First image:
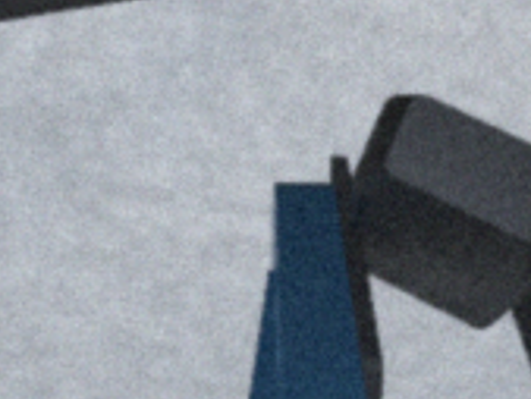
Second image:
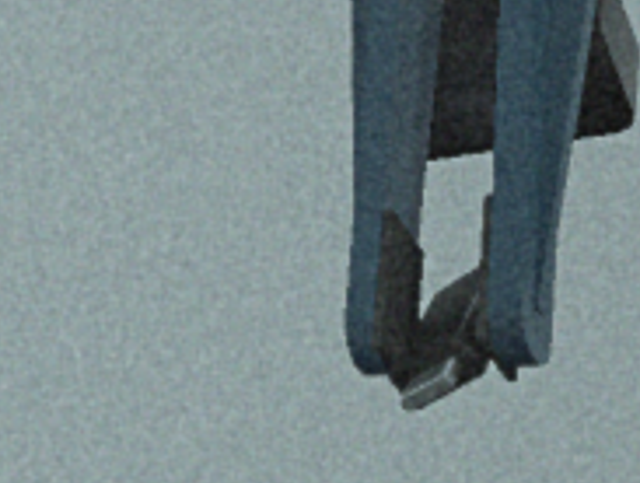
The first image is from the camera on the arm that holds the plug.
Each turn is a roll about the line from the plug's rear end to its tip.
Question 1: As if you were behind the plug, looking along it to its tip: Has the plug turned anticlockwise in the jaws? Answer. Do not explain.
No
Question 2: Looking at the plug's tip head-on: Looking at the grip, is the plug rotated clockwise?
No
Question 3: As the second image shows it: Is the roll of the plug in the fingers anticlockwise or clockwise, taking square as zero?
Anticlockwise
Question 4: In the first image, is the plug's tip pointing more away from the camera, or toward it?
Away
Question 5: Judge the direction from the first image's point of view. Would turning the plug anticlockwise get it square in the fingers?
Yes
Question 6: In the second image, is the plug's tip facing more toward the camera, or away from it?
Toward
